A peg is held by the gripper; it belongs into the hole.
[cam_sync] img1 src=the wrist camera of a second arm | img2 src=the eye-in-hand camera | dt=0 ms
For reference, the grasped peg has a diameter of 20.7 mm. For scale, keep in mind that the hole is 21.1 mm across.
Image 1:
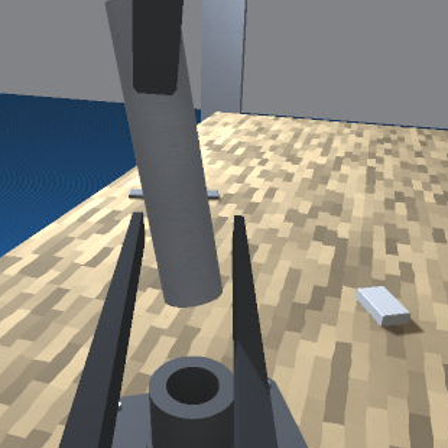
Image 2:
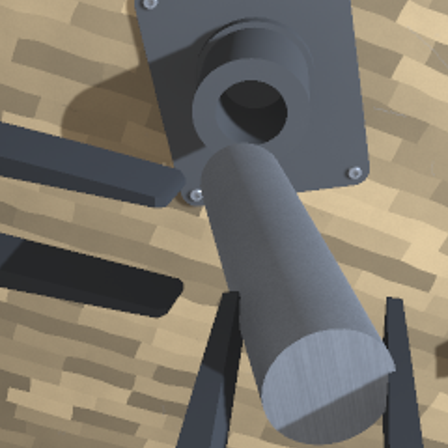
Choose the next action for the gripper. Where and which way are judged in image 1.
Tilt the peg's back end 10° right and 10° toward the camera, pivoting on its tip. Move the peg 1 mm away from the camera. Then guide it straight in.

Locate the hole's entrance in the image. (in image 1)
(192, 384)

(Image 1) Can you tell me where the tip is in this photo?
(193, 294)

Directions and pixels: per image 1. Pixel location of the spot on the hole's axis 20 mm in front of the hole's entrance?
(193, 344)

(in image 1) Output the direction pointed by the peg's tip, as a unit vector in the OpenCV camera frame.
[0.16, 0.94, 0.31]

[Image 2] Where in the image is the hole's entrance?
(251, 113)

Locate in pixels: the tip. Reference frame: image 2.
(241, 182)

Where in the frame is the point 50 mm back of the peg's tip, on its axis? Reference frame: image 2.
(277, 267)

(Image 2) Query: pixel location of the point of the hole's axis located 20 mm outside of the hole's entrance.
(248, 143)

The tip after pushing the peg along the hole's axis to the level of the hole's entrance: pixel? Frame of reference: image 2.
(248, 113)

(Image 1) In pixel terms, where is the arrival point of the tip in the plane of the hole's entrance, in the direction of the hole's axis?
(192, 386)

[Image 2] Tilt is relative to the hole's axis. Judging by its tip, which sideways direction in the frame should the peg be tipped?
Right
